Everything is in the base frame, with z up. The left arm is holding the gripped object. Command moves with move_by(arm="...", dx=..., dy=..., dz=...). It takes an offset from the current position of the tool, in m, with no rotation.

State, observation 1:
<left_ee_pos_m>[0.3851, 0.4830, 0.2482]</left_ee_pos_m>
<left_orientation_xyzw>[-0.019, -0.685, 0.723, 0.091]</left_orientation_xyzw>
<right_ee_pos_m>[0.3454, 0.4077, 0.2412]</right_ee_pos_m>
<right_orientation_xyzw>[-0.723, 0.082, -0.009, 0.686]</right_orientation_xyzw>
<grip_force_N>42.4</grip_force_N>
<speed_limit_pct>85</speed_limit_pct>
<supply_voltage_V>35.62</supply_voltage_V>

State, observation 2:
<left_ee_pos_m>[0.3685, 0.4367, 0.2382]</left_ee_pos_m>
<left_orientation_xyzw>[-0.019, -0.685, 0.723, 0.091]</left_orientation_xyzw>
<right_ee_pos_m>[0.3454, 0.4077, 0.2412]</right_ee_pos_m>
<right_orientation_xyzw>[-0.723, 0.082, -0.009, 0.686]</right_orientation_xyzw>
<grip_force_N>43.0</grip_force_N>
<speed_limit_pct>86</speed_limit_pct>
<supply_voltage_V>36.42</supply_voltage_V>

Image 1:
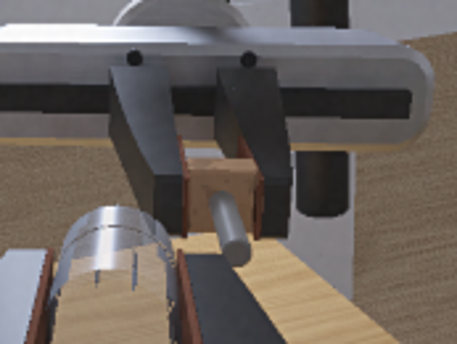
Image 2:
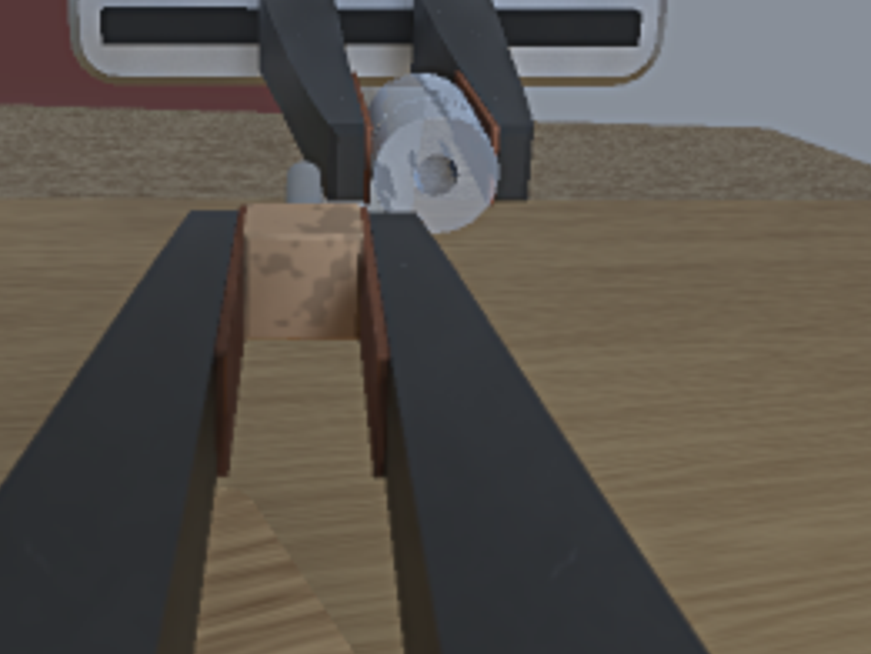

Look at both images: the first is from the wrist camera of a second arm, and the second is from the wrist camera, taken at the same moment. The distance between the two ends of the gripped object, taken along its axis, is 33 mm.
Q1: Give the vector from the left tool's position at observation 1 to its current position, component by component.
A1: [-0.0166, -0.0463, -0.0100]
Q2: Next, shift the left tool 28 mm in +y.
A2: move_by(arm="left", dx=0.0000, dy=0.0280, dz=0.0000)
